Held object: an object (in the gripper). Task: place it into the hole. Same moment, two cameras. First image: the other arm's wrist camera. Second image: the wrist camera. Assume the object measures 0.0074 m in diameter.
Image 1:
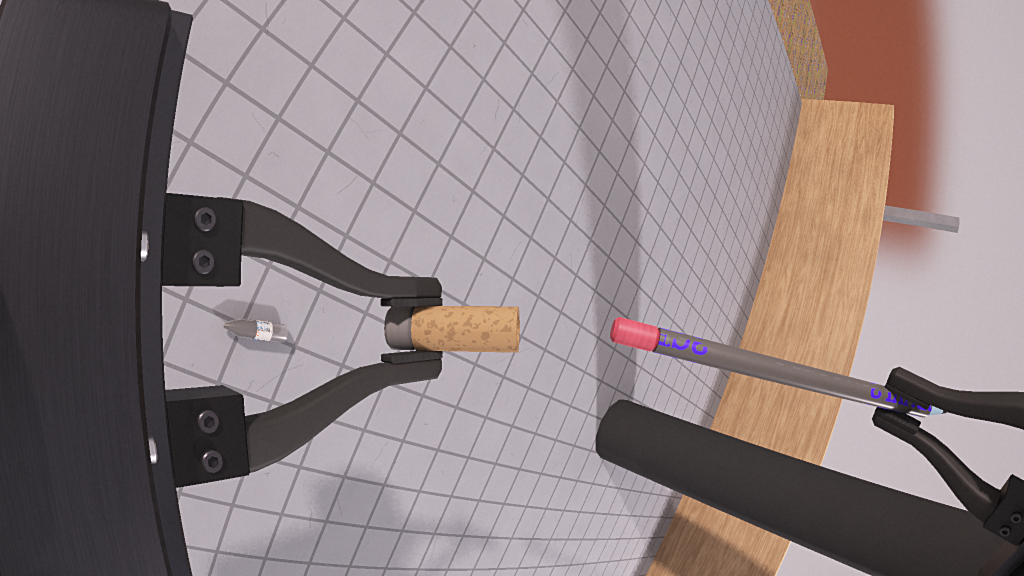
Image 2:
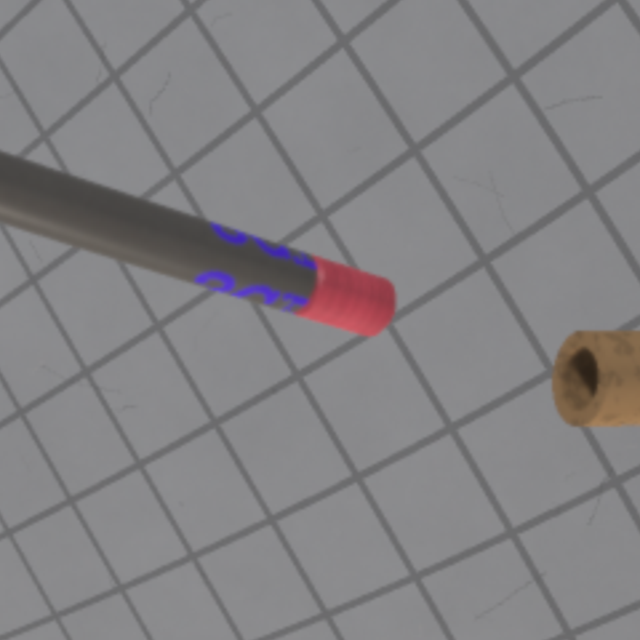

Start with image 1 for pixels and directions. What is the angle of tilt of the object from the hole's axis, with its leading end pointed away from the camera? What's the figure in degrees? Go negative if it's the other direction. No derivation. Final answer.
-3
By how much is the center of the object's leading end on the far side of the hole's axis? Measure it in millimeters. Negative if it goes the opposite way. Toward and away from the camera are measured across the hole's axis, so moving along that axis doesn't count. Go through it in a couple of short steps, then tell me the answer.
Image 1: leading end at (612, 328), hole at (518, 329)
Image 2: leading end at (382, 309), hole at (579, 378)
Let g be the gap along the axis, d the offset away from image 1's camera, and s the offset downward in image 1
s ≈ -0.4 mm
In image 1 it looks 26.8 mm out along the axis: 1.0 g + 0.07 d = 26.8
In image 2 it looks -8.4 mm across the axis (down is positive): -0.8 d - 0.6 s = -8.4
Solving: g = 26.0 mm, d = 10.8 mm
Answer: 10.8
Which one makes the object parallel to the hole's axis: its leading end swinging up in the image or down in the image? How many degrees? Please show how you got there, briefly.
Leading end at (612, 328)
50 mm back along its center line: (766, 367)
If it were straight, that would be at (775, 327)
The difference has a component of 40.7 px down in the image
At about 3.33 px/mm, that's 40.7 / 3.33 = 12.2 mm
Its tail end leans asin(12.2 / 50) = 14° that way, so its leading end points up in the image
Answer: down, 14°
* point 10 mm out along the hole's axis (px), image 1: (556, 329)
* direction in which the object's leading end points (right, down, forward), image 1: [-0.97, -0.25, 0.05]
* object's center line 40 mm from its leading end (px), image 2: (106, 221)
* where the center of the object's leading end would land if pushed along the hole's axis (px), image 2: (552, 314)
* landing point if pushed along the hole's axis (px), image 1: (520, 328)
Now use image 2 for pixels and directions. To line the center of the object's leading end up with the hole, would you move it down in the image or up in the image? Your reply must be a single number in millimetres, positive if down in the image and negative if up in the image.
8.2
